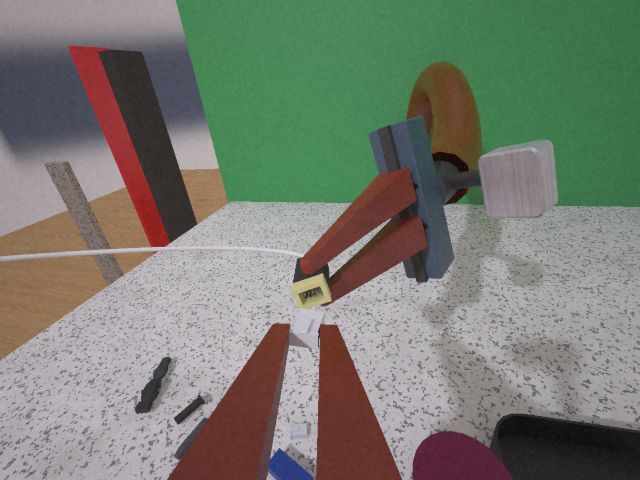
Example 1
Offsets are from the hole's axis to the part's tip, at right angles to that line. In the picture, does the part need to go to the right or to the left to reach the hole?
It needs to go to the left.
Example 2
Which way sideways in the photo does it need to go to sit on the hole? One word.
left
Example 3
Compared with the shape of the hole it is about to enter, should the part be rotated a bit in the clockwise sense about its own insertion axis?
No
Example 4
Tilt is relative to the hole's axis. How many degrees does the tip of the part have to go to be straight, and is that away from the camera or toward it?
6°, away from the camera
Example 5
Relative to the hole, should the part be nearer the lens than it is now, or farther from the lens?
Nearer
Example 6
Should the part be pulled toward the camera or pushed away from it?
pulled
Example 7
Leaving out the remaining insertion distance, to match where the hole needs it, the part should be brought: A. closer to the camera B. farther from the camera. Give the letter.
A
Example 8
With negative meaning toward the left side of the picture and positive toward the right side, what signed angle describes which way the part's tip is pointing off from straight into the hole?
+12°
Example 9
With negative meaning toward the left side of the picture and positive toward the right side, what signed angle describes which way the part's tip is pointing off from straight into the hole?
+12°
